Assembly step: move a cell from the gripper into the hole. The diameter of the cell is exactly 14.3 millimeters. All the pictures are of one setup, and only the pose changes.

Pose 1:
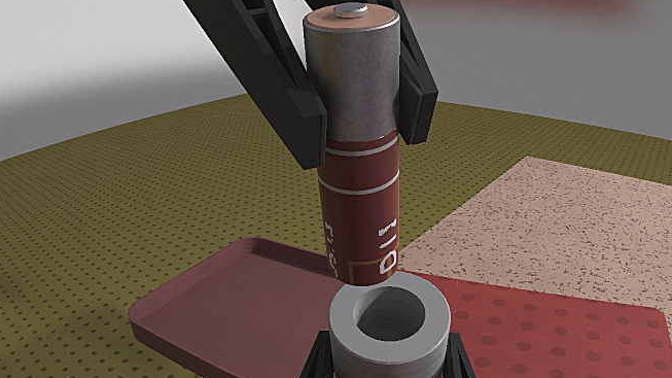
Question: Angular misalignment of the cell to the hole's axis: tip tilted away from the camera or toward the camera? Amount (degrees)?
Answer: away, 1°
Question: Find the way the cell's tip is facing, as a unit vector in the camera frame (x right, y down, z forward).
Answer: [0.01, 0.79, 0.61]
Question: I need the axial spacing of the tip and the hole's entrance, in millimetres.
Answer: 18.2 mm

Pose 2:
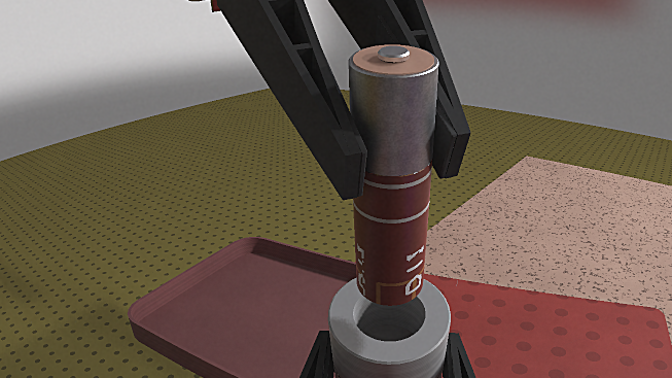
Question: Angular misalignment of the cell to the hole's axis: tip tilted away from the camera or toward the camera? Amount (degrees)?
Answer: 0°
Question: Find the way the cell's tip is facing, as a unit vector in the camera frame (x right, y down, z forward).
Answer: [-0.01, 0.80, 0.60]
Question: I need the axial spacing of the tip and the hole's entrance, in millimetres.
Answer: 10.3 mm

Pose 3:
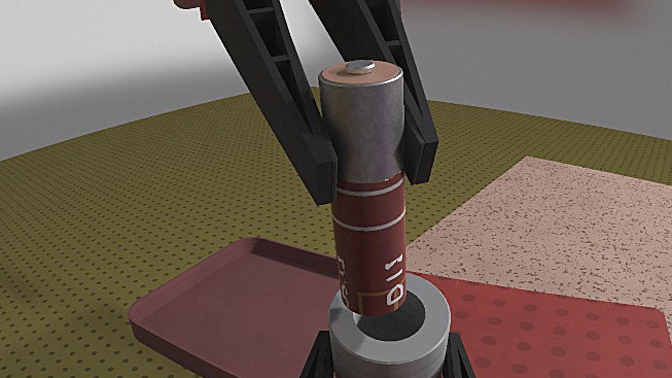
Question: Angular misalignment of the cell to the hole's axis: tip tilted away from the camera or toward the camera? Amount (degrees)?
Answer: toward, 5°
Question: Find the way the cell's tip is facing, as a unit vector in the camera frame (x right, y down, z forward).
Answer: [0.03, 0.85, 0.53]
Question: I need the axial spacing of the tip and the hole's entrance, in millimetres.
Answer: 6.7 mm

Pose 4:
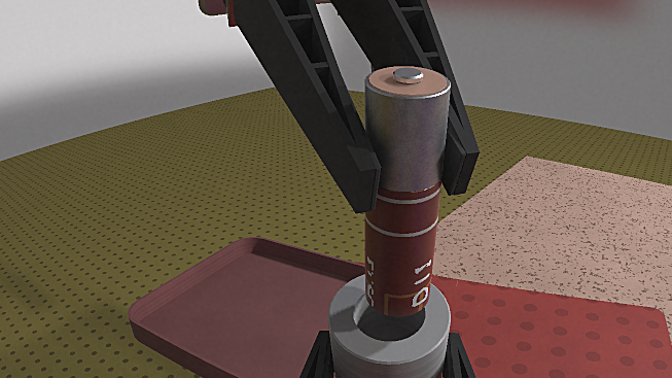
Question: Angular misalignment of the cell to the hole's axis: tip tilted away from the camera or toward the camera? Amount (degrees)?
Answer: toward, 2°
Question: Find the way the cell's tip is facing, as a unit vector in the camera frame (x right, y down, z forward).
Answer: [-0.03, 0.82, 0.57]
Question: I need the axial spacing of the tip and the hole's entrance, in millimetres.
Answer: 5.8 mm

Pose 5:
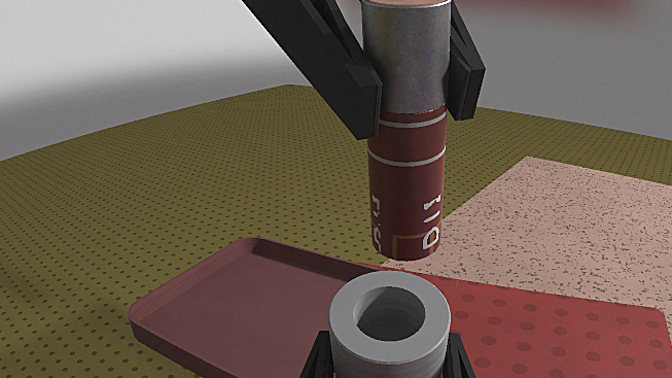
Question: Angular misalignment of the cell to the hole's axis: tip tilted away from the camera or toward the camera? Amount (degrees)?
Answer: toward, 1°
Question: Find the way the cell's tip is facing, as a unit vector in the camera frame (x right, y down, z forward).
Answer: [0.01, 0.81, 0.58]
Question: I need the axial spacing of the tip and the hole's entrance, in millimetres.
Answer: 19.5 mm

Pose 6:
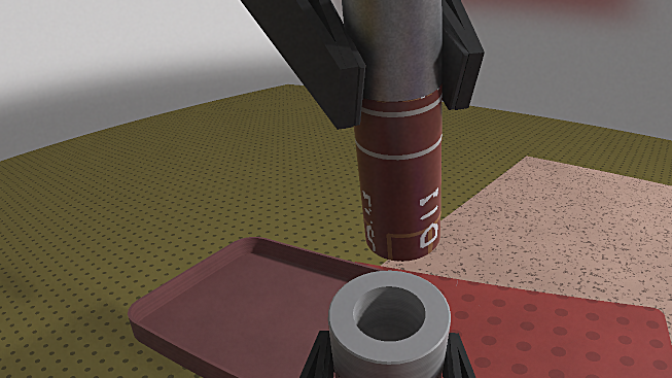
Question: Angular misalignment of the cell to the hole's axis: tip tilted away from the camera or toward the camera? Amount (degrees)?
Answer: away, 1°
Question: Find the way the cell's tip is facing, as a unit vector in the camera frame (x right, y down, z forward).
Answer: [0.05, 0.79, 0.62]
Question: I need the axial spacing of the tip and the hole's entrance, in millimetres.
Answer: 25.6 mm

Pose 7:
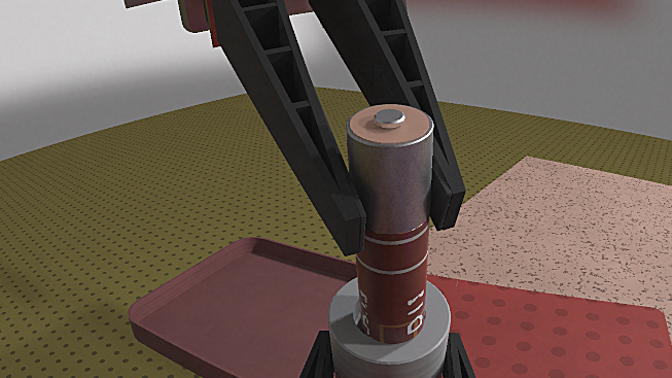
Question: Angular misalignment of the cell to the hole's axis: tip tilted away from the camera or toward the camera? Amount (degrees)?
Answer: away, 1°
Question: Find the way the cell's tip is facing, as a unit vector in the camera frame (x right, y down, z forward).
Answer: [0.01, 0.79, 0.61]
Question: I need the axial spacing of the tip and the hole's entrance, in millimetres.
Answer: 0.3 mm

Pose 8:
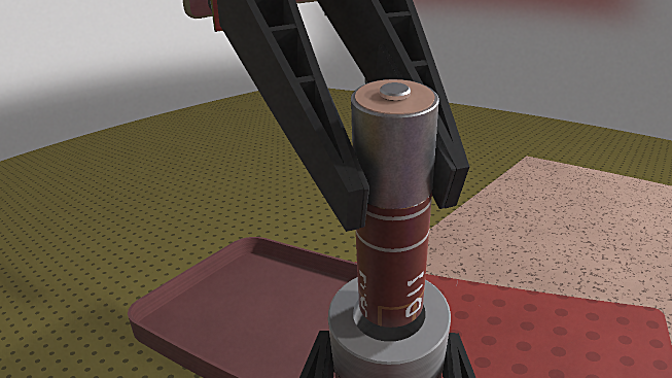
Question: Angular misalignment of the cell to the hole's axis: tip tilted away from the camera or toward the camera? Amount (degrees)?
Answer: 0°
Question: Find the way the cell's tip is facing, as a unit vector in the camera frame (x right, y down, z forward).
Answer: [-0.01, 0.80, 0.60]
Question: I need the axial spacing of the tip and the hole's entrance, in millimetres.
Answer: 4.2 mm
